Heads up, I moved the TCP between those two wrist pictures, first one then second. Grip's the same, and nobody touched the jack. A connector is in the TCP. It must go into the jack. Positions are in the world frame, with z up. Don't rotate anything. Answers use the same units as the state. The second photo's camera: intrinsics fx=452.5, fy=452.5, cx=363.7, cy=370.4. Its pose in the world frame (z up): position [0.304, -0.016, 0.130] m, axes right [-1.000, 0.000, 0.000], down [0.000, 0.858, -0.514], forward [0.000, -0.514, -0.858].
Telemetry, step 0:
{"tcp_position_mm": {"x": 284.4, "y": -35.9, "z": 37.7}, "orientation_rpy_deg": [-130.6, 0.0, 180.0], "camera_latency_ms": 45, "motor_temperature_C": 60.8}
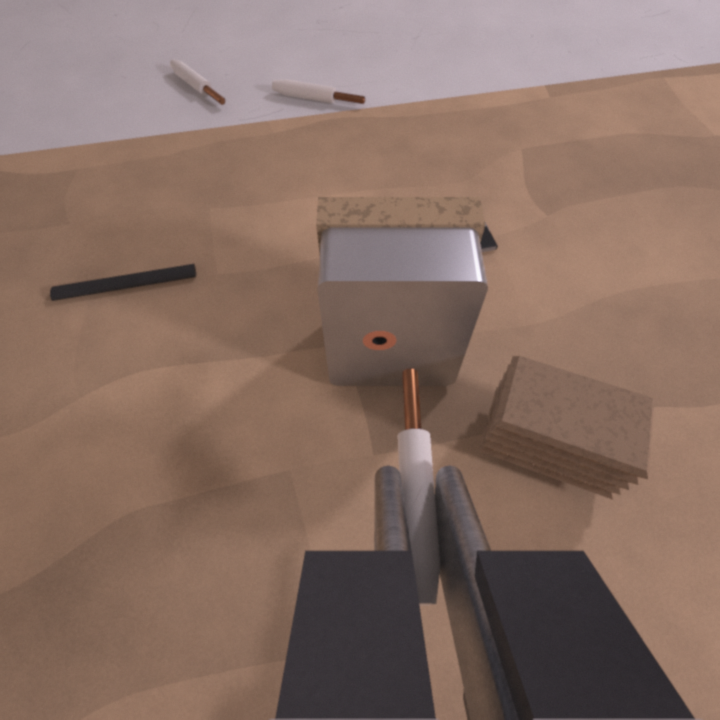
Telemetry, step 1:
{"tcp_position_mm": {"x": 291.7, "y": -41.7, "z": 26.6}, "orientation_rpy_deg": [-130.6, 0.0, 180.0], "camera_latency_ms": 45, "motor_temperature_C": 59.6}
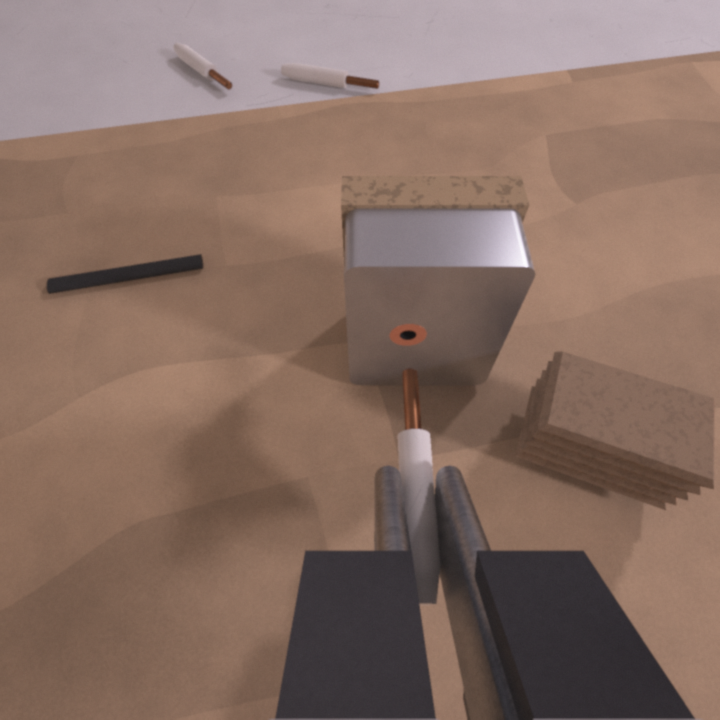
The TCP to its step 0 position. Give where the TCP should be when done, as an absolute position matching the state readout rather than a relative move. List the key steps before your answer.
Now at {"x": 291.7, "y": -41.7, "z": 26.6}
Move by {"x": -7.3, "y": 5.8, "z": 11.1}
x: 291.7 - 7.3 = 284.4
y: -41.7 + 5.8 = -35.9
z: 26.6 + 11.1 = 37.7
Final answer: {"x": 284.4, "y": -35.9, "z": 37.7}
